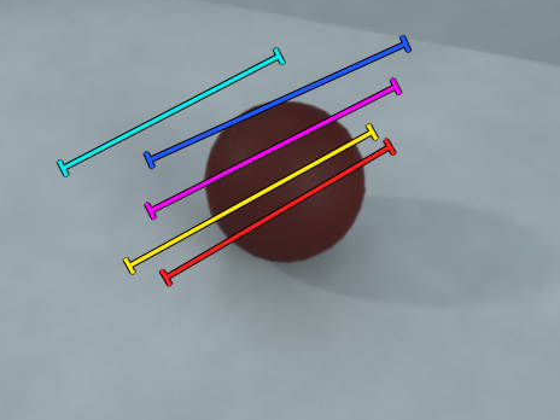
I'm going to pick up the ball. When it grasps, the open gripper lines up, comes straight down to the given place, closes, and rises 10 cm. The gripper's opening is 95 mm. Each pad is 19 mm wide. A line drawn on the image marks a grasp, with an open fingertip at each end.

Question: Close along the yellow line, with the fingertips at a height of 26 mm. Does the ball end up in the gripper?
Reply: Yes
